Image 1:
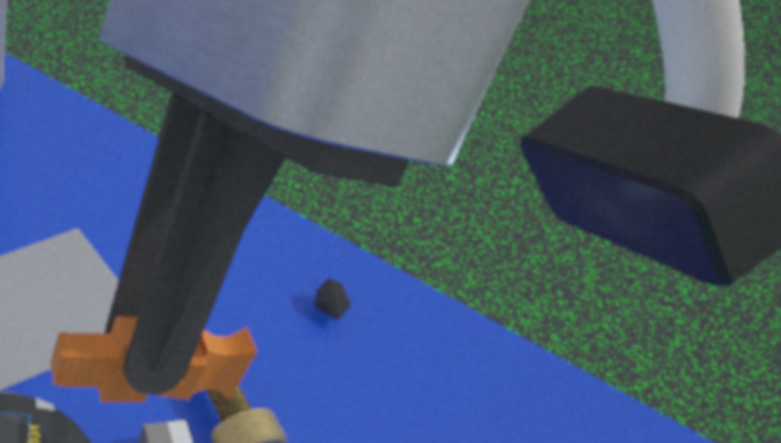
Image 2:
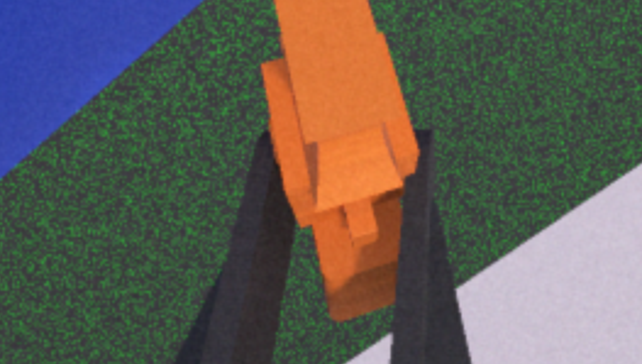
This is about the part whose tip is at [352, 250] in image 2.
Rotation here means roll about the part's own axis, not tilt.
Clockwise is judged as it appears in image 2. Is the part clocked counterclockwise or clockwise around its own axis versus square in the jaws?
counterclockwise

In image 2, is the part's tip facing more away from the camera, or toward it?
away
